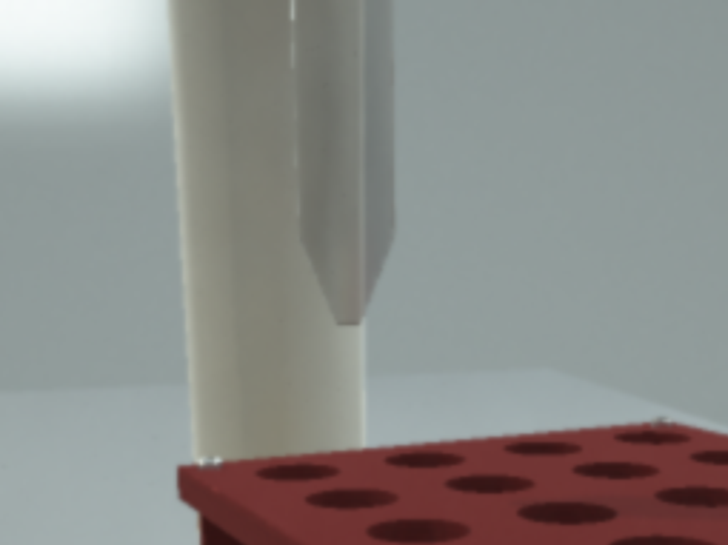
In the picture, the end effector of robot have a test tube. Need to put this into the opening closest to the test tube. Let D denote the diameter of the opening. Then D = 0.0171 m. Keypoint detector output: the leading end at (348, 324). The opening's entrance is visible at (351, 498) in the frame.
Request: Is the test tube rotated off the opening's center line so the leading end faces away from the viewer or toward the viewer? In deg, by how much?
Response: 0°

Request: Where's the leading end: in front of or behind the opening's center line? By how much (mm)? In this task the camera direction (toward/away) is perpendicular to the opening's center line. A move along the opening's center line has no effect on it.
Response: Unclear from this view: probably between 6 mm in front and 5 mm behind. A closer look or another angle would help.

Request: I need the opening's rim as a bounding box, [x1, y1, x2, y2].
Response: [304, 488, 399, 508]

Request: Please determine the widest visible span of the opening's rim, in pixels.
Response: 95 px

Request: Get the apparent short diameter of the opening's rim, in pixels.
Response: 20 px

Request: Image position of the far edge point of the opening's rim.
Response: (351, 488)

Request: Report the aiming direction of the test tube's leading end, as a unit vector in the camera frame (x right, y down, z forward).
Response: [0.01, 0.96, 0.28]

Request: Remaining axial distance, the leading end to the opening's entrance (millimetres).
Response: 31 mm

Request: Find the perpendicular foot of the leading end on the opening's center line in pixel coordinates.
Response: (348, 324)

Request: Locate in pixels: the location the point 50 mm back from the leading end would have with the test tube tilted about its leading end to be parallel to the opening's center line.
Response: (341, 11)

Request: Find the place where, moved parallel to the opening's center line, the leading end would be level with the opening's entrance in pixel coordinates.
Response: (352, 498)
